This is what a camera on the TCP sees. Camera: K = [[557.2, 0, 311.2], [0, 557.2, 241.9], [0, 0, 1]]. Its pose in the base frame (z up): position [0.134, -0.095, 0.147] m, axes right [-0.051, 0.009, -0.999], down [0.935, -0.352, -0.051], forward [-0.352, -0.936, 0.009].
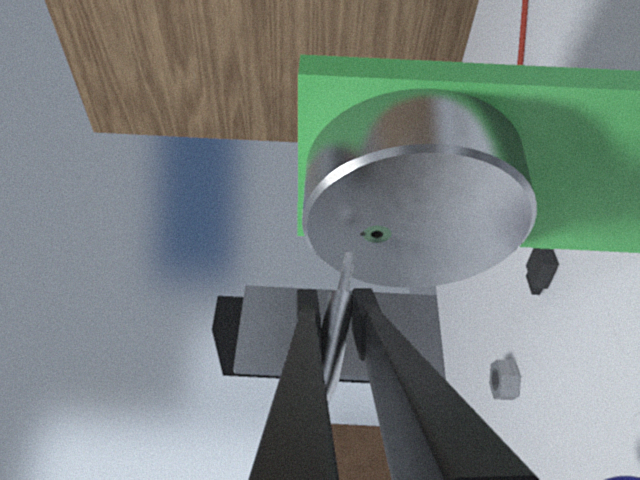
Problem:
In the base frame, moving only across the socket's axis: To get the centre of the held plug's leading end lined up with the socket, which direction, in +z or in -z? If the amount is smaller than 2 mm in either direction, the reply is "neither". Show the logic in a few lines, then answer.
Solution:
Move right ≈ 9.3 mm, along [-0.03, 0.10, -0.99]
Move away from the camera ≈ -1.9 mm, along [0.26, -0.96, -0.10]
z: 9.3 × -0.99 + -1.9 × -0.1 = -9.0 mm
Answer: -z

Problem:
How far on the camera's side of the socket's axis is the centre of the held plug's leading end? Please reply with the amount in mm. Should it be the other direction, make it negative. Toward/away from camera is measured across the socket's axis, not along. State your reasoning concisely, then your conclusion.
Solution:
Leading end at [350, 253], socket at [377, 234]
Gap along the axis ≈ 7.0 mm
Pushed straight in, it lands at [350, 237]
Its miss has a component of 3.2 px away from the camera
Scale that way ≈ 1.66 px/mm
Offset = 3.2 / 1.66 = 1.9 mm
Answer: -1.9

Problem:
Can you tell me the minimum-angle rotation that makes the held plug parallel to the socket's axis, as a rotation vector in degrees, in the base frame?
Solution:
[-2, 9, 0]

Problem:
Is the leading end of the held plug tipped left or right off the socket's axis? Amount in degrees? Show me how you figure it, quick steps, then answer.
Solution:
Leading end at [350, 253]
30 mm back along its center line: [334, 328]
If it were straight, that would be at [350, 330]
The difference has a component of 15.3 px left
At about 3.11 px/mm, that's 15.3 / 3.11 = 4.9 mm
Its rear end leans asin(4.9 / 30) = 9° that way, so its leading end points right
Answer: Right, 9°

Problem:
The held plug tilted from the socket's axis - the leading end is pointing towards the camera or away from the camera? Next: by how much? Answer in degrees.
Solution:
Away, 1°

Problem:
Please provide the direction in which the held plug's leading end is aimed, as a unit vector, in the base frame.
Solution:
[-0.95, -0.25, -0.16]

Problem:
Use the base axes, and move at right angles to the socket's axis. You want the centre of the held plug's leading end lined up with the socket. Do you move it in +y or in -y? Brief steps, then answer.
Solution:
Move right ≈ 9.3 mm, along [-0.03, 0.10, -0.99]
Move away from the camera ≈ -1.9 mm, along [0.26, -0.96, -0.10]
y: 9.3 × 0.1 + -1.9 × -0.96 = 2.8 mm
Answer: +y

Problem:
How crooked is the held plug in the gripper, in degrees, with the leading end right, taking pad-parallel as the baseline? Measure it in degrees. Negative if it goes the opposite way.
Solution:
14

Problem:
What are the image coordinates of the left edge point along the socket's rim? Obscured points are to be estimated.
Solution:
[370, 234]

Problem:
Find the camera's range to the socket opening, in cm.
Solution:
20.0 cm

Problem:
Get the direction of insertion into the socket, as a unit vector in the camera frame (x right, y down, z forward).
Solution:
[0.05, -0.81, 0.58]

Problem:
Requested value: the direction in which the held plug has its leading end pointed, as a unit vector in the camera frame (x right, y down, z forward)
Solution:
[0.21, -0.79, 0.57]

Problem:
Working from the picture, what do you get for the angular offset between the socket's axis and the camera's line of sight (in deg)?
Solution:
53°

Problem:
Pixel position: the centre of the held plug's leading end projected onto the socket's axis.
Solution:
[377, 250]

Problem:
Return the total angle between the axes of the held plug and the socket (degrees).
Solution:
9°
